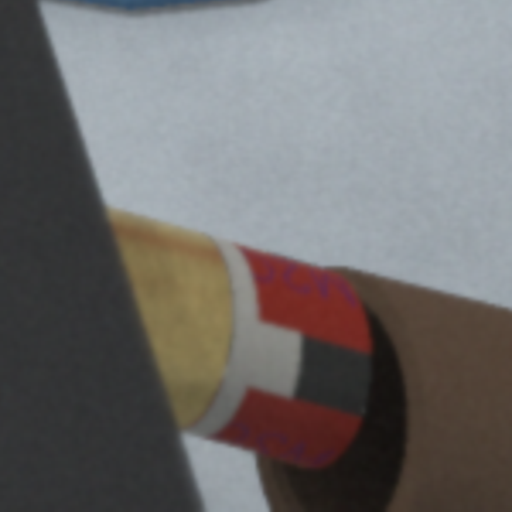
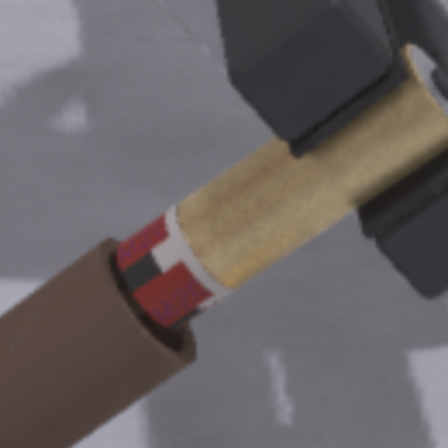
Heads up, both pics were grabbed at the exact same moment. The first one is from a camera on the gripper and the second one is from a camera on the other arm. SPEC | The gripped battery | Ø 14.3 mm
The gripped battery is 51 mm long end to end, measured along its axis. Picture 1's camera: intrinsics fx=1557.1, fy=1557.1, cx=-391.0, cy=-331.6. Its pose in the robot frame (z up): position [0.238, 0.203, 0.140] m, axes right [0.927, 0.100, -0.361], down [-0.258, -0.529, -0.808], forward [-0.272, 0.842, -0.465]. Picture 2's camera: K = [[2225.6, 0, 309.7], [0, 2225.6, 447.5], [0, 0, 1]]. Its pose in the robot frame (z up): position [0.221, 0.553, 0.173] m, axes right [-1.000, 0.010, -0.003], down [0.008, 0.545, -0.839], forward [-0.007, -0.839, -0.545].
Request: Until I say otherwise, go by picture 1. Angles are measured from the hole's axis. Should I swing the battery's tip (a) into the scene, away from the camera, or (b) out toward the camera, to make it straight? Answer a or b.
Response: a
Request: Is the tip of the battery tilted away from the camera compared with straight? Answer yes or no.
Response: no
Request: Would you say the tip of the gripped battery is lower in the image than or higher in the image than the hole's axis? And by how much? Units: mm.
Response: higher, 3.0 mm
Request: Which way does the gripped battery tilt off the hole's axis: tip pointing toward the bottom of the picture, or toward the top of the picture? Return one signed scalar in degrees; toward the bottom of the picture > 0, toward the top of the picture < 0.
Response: 2
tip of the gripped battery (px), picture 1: (318, 366)
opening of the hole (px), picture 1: (331, 413)
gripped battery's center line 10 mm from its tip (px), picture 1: (194, 331)
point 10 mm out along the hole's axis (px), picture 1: (209, 383)
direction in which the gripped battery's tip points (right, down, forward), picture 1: [0.96, 0.29, 0.05]
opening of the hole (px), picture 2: (149, 300)
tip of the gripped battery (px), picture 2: (147, 287)
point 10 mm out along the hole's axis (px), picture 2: (204, 261)
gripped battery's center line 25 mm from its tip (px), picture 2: (289, 190)
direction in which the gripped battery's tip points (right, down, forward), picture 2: [-0.80, 0.50, 0.33]
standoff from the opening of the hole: 1.9 mm
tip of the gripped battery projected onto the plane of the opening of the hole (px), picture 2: (137, 294)
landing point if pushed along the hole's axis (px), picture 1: (341, 372)
